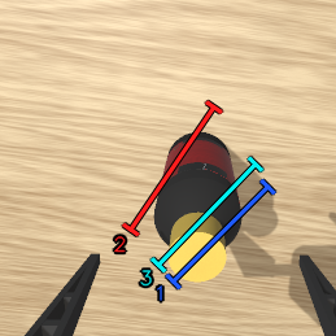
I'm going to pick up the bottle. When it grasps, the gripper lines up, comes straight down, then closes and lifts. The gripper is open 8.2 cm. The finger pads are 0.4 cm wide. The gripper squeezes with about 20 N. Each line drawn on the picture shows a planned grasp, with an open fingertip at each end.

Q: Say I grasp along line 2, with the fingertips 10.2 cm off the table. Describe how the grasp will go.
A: The fingers miss it, and close on air.
